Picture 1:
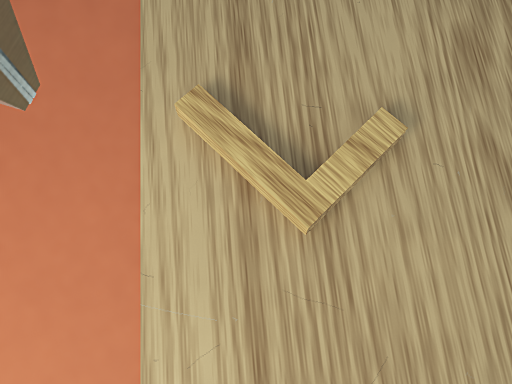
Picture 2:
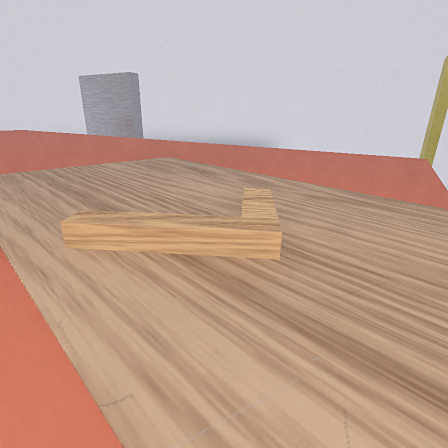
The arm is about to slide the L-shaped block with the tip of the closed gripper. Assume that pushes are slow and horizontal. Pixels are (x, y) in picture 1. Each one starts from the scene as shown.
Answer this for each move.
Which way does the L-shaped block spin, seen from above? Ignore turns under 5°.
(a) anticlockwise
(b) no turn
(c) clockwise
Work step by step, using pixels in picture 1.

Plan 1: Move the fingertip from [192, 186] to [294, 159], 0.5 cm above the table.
Center of mass: [290, 157]
Looking along the push, its line passes 0.1 cm right of the center of mass.
That leaves almost no lever to turn it.
Answer: b

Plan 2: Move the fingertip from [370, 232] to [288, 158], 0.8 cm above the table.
Center of mass: [290, 157]
Looking along the push, its line passes 0.1 cm left of the center of mass.
That leaves almost no lever to turn it.
Answer: b

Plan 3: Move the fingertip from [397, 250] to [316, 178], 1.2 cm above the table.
Center of mass: [290, 157]
The line of the push goes through the center of mass.
That leaves almost no lever to turn it.
Answer: b
